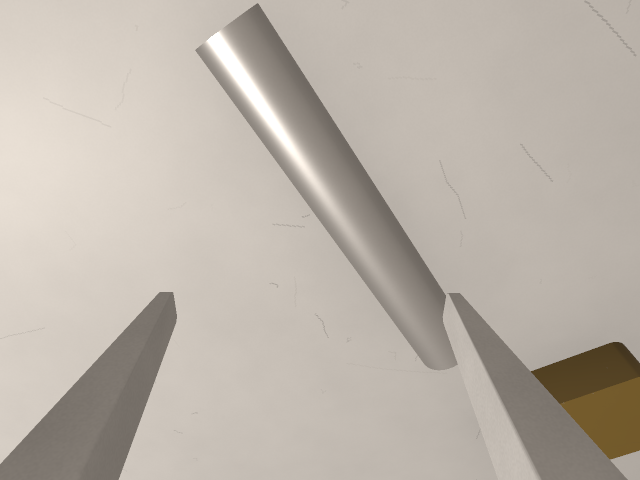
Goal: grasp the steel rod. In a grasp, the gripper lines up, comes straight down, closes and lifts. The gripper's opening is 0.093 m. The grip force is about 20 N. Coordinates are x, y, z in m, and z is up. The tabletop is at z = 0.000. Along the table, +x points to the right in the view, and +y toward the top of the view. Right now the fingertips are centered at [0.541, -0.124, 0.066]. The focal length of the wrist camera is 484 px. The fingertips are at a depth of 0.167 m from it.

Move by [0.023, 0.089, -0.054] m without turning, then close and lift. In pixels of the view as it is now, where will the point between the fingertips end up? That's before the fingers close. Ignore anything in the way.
[372, 11]

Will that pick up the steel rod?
No

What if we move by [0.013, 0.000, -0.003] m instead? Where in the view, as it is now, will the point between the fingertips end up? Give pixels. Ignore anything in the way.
[348, 300]

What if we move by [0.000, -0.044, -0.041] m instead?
[311, 330]

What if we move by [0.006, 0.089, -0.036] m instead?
[327, 16]
